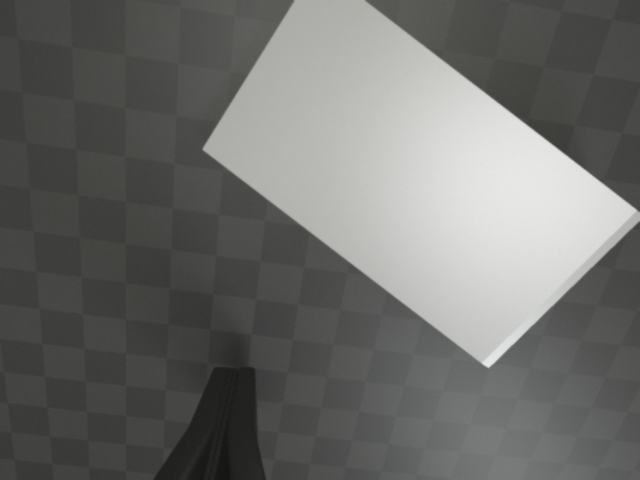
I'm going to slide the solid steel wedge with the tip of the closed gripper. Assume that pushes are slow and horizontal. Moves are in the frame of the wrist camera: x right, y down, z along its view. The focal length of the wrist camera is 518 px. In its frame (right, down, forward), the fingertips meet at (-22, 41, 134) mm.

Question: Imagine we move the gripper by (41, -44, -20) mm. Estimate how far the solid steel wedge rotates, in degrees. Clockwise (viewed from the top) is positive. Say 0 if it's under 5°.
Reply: 0
